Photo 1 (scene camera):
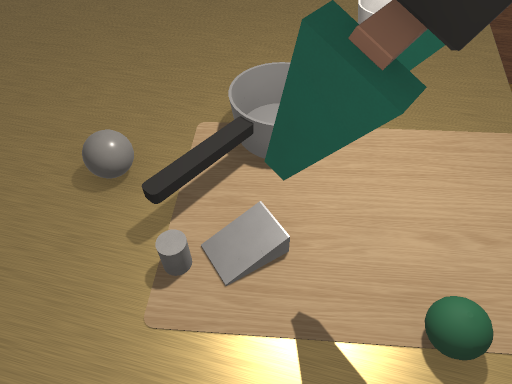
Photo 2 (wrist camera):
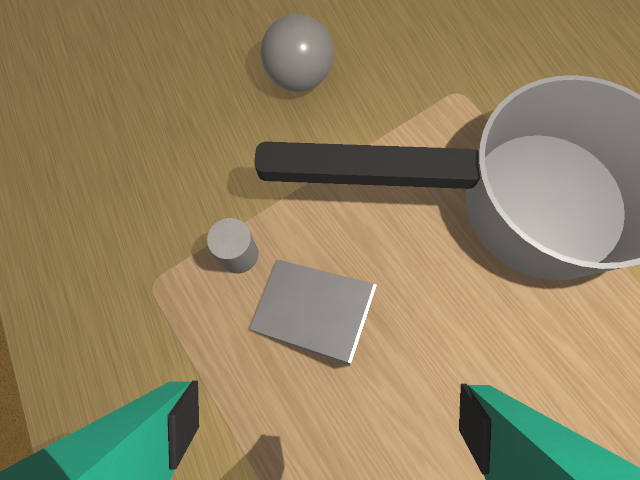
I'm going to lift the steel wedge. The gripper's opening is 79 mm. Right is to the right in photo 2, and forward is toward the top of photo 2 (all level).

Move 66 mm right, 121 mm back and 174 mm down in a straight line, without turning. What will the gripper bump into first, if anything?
The ball
